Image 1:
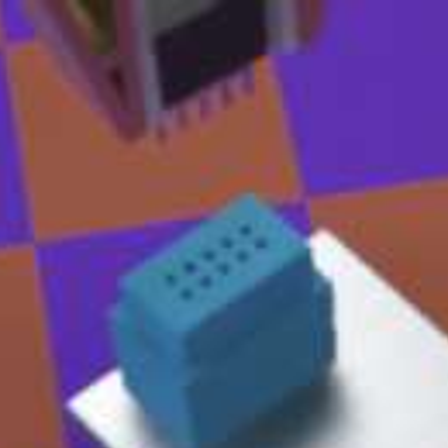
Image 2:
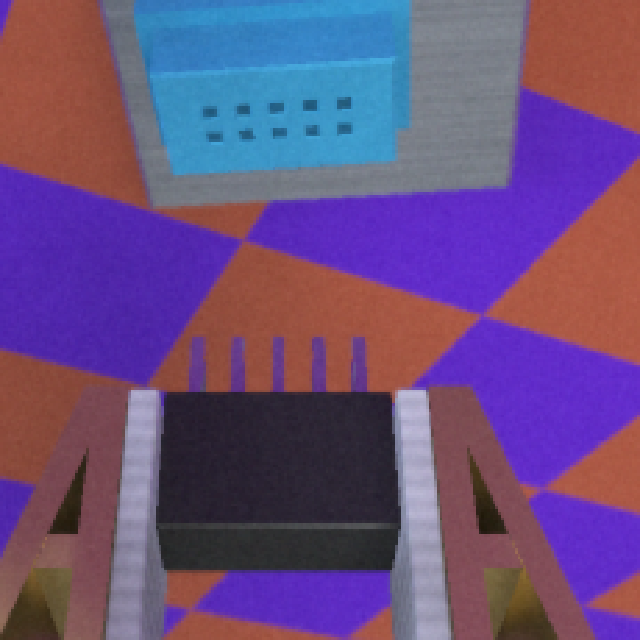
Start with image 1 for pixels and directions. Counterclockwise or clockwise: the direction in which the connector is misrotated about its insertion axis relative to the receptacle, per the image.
clockwise

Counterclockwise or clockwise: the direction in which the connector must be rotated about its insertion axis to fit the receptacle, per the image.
counterclockwise

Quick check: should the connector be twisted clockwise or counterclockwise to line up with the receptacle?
counterclockwise
